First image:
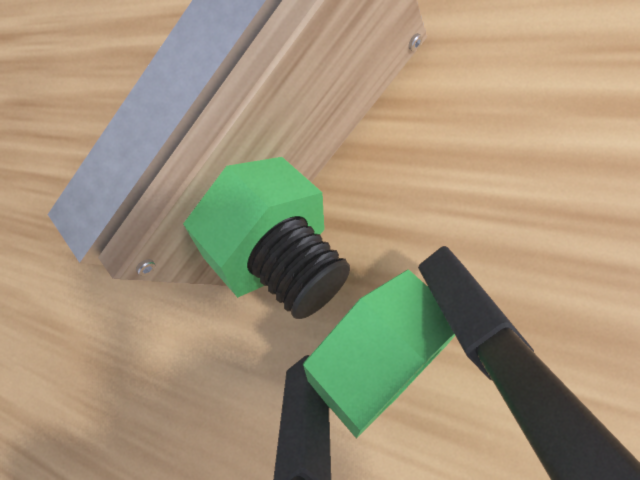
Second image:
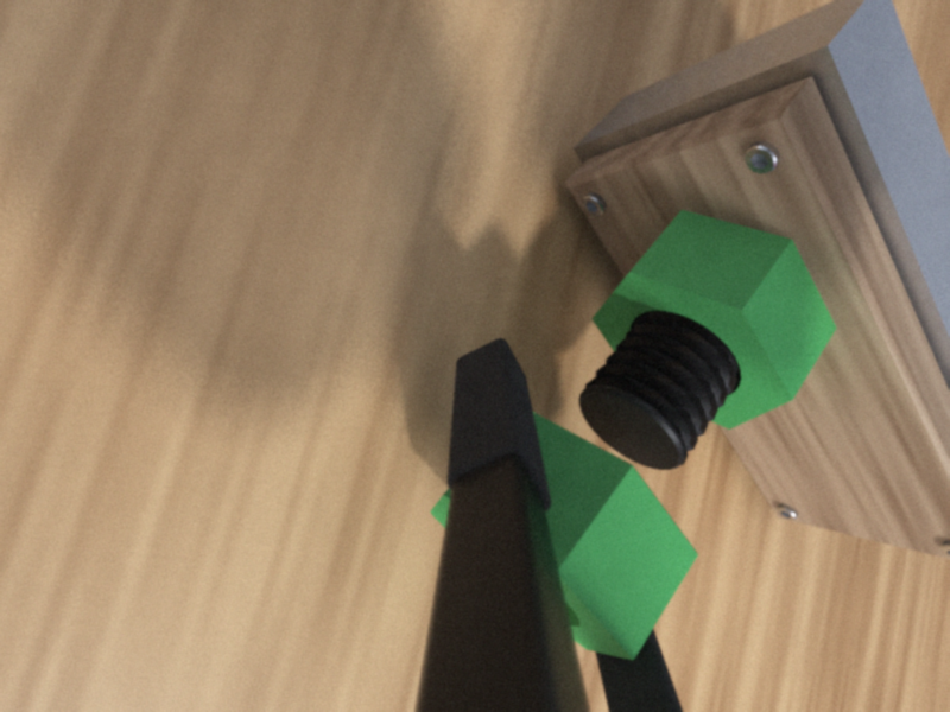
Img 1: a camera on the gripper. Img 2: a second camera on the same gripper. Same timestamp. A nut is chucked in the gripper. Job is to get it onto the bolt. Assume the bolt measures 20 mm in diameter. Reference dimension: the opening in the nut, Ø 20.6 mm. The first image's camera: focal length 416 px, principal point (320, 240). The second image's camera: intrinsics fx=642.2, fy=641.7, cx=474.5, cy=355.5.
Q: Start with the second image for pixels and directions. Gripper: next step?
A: It's lined up and straight, so push it straight on.
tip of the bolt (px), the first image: (323, 292)
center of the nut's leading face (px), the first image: (356, 327)
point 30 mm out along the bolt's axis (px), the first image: (414, 385)
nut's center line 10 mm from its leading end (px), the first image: (386, 358)
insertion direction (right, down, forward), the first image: [-0.66, -0.63, 0.40]
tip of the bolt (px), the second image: (627, 431)
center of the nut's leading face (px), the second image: (586, 487)
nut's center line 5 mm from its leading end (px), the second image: (567, 513)
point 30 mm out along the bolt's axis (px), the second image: (515, 584)
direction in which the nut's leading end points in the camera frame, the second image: [0.62, -0.69, 0.37]
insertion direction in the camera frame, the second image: [0.62, -0.69, 0.38]
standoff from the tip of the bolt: 11.9 mm
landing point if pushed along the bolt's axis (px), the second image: (627, 431)
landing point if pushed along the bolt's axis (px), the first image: (322, 292)
